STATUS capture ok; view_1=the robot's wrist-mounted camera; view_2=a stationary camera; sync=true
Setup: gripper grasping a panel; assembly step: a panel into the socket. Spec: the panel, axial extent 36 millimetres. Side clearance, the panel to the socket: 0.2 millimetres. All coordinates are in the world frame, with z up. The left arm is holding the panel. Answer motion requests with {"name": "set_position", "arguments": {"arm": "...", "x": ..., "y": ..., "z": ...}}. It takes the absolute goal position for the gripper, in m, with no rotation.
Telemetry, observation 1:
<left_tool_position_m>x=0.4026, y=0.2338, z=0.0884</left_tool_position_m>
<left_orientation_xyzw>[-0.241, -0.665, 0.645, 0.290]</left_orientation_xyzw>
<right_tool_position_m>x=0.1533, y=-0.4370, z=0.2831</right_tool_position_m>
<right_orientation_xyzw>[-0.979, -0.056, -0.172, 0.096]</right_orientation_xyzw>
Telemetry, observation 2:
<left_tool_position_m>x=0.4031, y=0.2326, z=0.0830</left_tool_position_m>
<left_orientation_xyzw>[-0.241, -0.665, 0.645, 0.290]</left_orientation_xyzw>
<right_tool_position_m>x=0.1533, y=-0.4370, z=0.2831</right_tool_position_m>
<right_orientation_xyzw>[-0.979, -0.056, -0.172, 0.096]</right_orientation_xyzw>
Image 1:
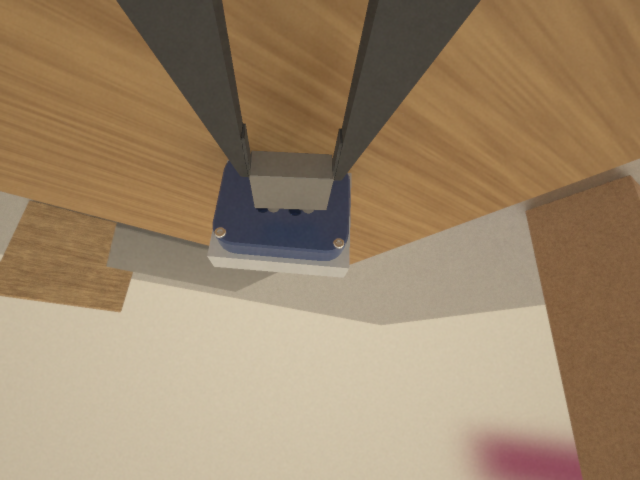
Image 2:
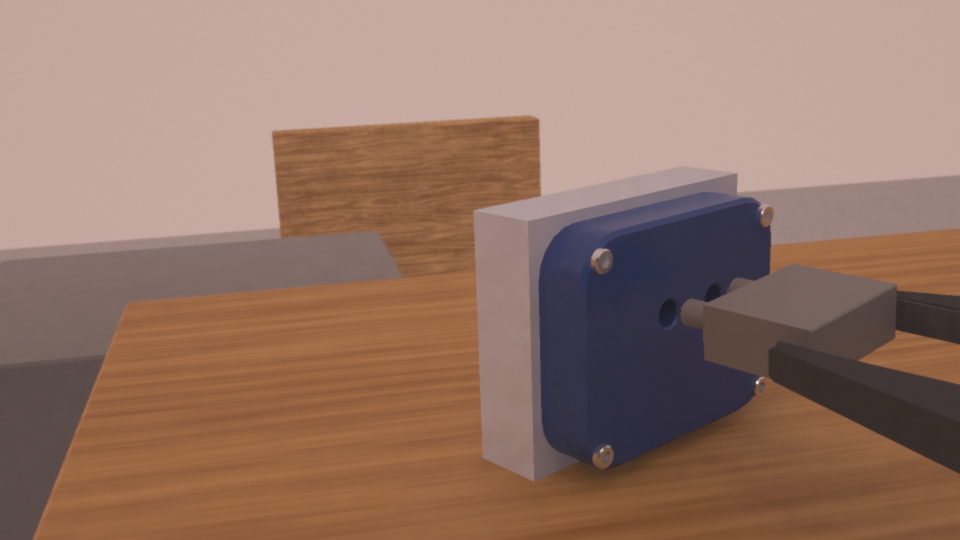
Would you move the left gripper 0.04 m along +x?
{"name": "set_position", "arguments": {"arm": "left", "x": 0.4431, "y": 0.2326, "z": 0.0830}}

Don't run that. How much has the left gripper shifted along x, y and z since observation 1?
x=0.0005, y=-0.0012, z=-0.0054
